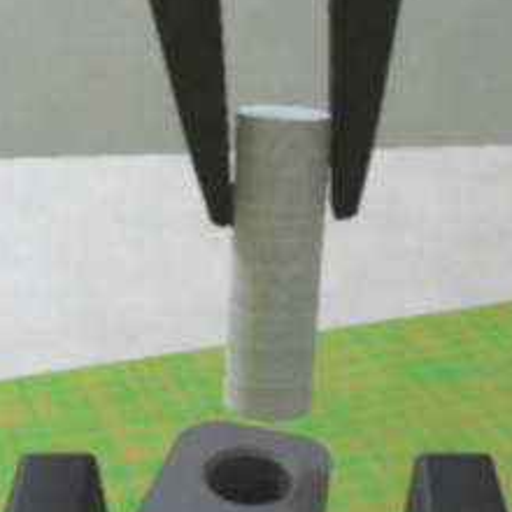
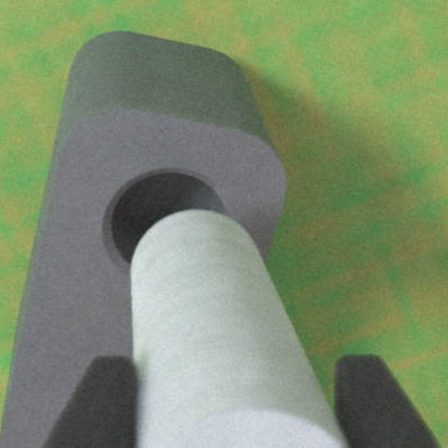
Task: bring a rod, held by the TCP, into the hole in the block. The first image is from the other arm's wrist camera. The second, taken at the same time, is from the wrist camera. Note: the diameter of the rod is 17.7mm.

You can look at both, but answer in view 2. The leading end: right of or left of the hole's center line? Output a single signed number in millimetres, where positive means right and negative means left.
+2.8
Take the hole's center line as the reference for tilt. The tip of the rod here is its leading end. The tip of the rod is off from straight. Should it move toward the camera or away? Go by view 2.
toward
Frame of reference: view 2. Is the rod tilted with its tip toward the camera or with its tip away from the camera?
It's tilted 10° with its tip away from the camera.
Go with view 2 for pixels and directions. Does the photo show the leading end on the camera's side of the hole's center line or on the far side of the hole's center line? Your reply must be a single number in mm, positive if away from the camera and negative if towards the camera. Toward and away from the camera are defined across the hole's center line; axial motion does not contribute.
-1.4
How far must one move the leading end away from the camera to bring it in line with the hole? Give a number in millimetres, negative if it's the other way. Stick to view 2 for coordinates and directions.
+1.4
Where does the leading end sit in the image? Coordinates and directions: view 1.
(267, 404)
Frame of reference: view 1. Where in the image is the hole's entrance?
(250, 475)
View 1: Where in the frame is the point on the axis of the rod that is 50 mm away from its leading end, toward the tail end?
(281, 156)
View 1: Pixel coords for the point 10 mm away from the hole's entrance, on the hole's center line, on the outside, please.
(253, 435)
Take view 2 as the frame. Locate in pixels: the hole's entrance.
(169, 230)
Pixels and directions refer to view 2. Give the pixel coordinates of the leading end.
(196, 273)
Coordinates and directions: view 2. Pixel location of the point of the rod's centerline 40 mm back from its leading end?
(228, 409)
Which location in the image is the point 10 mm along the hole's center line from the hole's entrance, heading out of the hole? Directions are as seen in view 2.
(174, 262)
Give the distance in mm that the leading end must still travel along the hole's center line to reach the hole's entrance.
16.5 mm
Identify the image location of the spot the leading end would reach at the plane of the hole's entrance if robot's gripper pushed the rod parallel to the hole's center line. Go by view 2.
(187, 219)
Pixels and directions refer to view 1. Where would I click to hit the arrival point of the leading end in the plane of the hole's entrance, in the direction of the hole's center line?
(262, 470)
